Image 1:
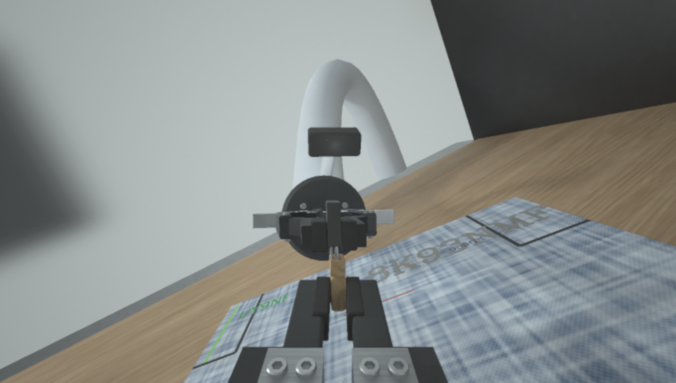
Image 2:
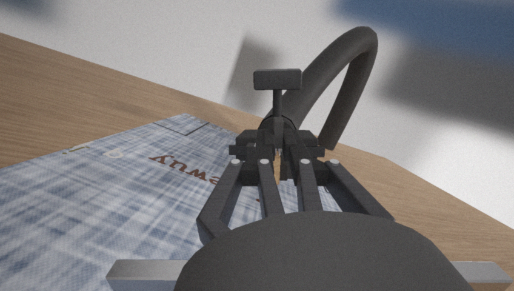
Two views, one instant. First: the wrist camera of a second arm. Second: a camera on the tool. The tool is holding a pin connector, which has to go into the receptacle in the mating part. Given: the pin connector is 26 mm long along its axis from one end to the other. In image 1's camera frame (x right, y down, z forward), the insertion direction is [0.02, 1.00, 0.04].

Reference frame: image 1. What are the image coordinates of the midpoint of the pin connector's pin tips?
(333, 257)
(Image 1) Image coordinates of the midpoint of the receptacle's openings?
(337, 257)
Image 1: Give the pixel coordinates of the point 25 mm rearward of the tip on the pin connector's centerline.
(332, 203)
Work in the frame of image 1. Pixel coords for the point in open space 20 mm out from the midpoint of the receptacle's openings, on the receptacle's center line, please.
(336, 215)
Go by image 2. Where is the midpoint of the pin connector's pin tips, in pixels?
(277, 152)
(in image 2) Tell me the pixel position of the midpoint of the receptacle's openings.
(275, 154)
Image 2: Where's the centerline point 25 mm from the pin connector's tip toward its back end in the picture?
(278, 120)
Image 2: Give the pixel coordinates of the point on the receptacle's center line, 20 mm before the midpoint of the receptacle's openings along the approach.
(276, 129)
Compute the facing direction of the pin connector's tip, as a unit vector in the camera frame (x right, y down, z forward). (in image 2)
[0.01, 0.91, 0.42]
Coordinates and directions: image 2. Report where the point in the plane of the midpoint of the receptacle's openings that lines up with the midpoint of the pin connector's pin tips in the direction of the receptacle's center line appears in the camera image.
(277, 153)
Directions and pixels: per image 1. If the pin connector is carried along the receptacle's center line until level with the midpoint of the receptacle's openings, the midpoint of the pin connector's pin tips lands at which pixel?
(333, 258)
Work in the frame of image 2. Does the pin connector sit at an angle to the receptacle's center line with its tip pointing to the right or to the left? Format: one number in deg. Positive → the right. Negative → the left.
0
